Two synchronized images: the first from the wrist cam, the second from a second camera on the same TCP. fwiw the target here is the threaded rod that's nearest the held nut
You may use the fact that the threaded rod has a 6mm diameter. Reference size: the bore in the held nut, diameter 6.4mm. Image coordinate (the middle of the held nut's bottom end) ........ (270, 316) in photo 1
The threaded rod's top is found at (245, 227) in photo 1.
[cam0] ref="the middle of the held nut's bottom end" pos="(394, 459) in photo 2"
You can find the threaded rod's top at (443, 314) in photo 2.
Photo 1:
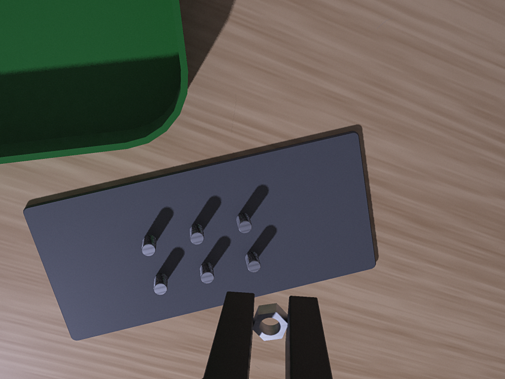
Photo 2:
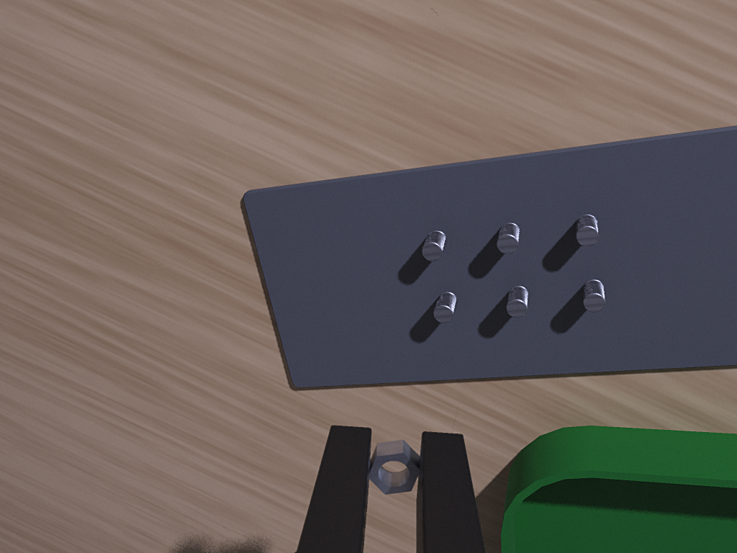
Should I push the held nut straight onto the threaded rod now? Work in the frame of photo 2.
No. Tilt the held nut's back end 9° to the left and 5° further from the camera, pivoting on its leading end. Then push it straight on.

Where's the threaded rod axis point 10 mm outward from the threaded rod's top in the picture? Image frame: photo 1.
(248, 237)

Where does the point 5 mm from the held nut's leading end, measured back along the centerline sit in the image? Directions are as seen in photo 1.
(270, 326)

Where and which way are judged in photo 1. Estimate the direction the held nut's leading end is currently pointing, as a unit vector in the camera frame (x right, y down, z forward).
[0.05, -0.38, 0.92]

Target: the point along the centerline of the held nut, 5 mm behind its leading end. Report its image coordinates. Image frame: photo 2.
(394, 473)

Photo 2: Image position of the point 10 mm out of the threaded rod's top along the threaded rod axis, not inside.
(437, 330)

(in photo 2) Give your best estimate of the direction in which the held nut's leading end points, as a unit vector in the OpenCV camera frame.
[0.05, -0.38, 0.92]

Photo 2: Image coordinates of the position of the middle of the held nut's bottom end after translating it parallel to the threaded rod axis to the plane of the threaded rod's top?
(443, 314)

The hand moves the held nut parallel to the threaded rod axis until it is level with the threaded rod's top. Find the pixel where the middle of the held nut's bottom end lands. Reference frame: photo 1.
(245, 227)
